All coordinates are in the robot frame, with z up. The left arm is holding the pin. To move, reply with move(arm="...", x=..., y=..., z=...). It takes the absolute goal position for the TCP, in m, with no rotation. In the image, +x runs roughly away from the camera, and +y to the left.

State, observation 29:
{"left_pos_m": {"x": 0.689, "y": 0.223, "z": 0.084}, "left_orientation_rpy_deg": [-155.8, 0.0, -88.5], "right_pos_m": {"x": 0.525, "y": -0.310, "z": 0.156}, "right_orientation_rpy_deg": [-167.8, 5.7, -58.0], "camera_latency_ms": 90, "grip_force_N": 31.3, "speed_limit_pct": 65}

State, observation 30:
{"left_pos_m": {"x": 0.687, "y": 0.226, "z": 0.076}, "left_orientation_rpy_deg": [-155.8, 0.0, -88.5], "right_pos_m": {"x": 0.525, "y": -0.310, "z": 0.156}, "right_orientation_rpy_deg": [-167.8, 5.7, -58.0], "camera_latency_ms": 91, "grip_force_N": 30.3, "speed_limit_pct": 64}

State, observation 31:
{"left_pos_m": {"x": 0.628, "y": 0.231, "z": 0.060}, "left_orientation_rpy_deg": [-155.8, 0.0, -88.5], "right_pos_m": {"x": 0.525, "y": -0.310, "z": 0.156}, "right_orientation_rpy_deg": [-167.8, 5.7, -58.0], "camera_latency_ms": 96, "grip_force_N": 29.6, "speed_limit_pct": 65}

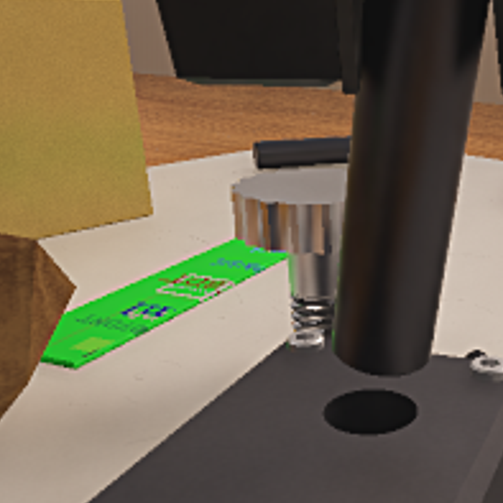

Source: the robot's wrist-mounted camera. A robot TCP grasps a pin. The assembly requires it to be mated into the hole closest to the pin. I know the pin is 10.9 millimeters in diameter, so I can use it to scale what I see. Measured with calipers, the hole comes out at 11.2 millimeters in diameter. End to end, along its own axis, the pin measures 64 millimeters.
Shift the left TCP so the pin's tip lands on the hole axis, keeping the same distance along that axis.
move(arm="left", x=0.631, y=0.233, z=0.060)
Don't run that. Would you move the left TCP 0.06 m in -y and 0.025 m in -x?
move(arm="left", x=0.603, y=0.171, z=0.060)
